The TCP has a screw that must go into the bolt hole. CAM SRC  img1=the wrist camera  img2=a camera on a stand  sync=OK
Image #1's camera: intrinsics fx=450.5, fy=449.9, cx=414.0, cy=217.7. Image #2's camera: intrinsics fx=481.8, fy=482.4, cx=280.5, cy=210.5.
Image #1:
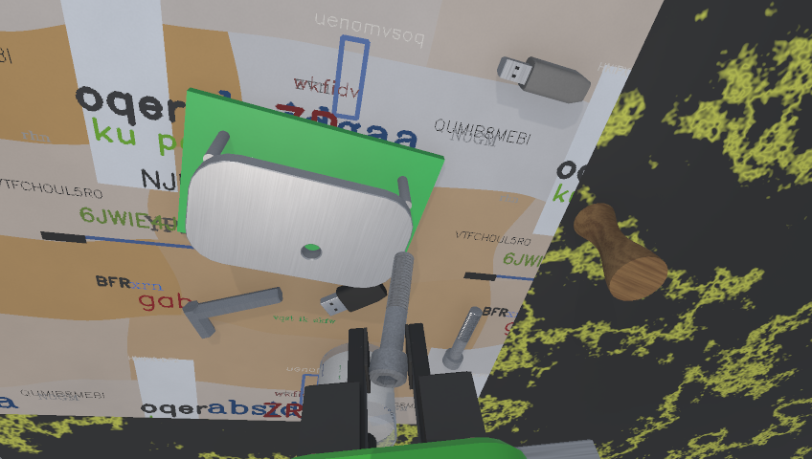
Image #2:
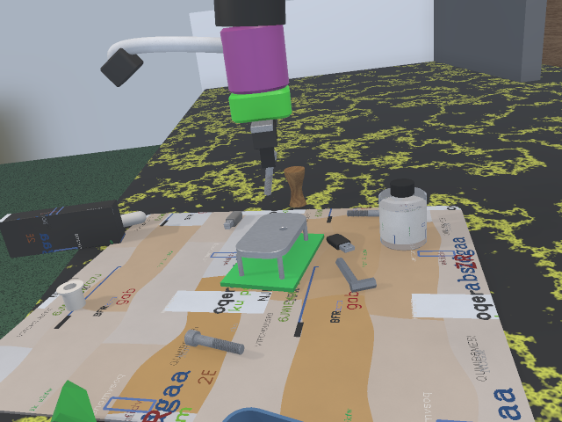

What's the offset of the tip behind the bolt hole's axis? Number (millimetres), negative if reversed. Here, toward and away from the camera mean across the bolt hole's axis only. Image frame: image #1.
-17.9
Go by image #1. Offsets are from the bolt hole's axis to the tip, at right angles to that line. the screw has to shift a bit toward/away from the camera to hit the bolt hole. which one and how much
away, 17.9 mm
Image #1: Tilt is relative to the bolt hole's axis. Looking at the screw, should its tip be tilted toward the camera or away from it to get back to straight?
away
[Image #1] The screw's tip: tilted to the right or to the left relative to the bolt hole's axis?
right
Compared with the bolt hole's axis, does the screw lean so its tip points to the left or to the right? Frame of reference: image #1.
right
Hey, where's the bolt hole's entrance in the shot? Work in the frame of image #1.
[311, 252]
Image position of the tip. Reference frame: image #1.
[404, 257]
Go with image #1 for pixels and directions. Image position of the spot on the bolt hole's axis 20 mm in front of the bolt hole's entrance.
[307, 282]
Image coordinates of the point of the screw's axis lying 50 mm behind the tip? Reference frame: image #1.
[387, 379]
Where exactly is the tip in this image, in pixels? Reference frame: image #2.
[267, 193]
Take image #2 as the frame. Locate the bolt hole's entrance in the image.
[283, 228]
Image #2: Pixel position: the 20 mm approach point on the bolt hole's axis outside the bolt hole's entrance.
[281, 210]
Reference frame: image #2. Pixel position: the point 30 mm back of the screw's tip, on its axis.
[269, 169]
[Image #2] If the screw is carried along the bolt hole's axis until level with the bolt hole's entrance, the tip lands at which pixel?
[270, 215]
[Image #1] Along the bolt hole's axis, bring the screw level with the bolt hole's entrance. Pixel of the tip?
[399, 220]
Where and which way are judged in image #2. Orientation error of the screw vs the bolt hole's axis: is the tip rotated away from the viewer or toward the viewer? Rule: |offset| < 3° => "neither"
away
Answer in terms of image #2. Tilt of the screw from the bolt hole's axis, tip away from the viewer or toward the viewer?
away
